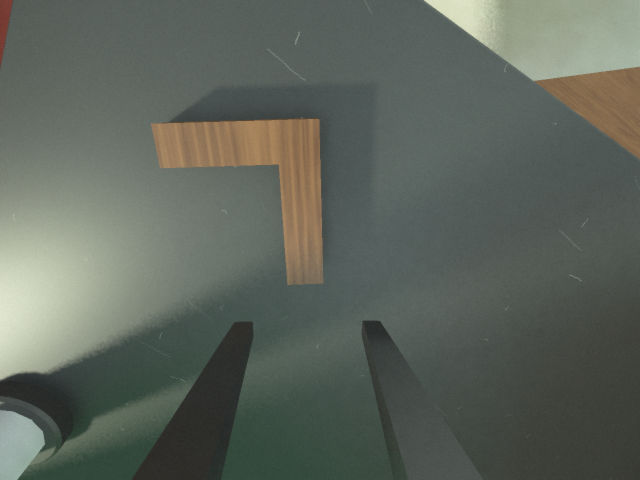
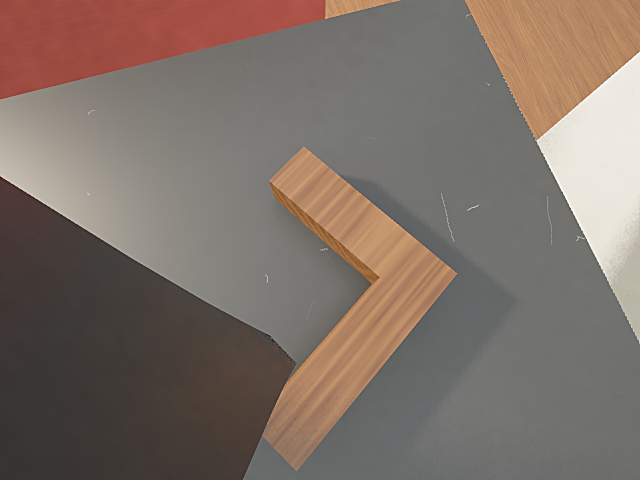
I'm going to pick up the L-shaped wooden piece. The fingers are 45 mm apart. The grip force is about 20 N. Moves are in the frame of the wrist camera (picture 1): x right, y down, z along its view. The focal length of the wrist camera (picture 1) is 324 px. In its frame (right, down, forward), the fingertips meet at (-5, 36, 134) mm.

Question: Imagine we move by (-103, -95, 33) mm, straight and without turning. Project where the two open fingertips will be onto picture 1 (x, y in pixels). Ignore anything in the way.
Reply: (65, 125) and (154, 126)

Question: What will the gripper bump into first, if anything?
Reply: Nothing

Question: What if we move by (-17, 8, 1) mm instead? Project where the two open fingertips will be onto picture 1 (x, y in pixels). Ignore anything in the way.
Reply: (212, 345) and (320, 344)

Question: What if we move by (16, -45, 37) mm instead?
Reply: (298, 223) and (383, 223)

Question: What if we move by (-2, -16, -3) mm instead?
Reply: (246, 290) and (357, 289)

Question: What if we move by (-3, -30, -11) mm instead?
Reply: (240, 256) and (358, 256)
